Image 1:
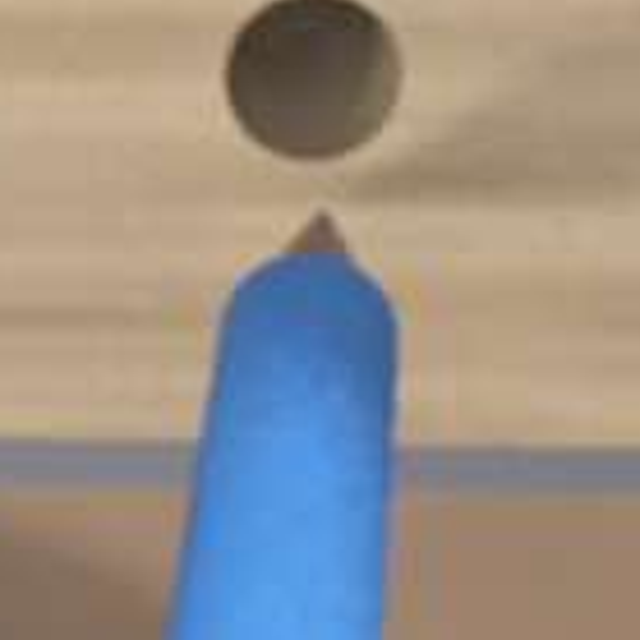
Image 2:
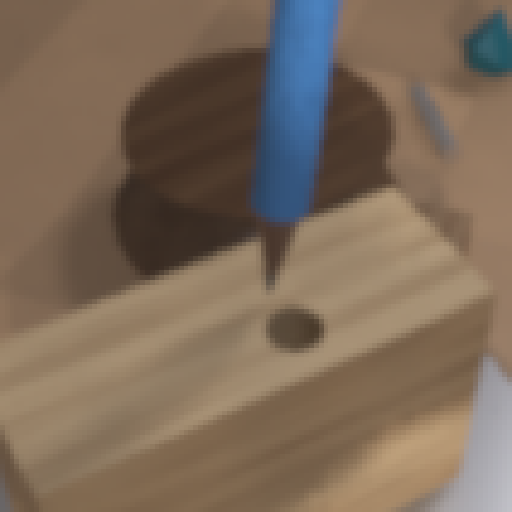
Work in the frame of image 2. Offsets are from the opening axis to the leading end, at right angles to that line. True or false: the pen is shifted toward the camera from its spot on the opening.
False
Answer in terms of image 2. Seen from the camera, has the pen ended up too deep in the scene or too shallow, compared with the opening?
Too deep
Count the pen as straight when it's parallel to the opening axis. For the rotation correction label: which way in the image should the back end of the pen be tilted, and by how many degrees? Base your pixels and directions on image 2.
Left, 6°
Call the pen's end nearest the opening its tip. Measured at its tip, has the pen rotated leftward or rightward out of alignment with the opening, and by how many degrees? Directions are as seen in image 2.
Leftward, 6°
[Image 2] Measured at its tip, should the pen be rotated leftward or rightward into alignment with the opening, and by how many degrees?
Rightward, 6°
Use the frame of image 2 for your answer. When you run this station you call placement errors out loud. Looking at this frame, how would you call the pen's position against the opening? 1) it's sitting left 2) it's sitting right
1
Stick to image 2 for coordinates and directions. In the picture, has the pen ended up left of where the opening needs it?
Yes
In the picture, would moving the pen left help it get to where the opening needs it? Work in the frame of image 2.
No
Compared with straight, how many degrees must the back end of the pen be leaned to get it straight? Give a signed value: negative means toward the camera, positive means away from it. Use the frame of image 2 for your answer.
-5°
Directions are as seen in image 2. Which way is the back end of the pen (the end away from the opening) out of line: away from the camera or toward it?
Away from the camera
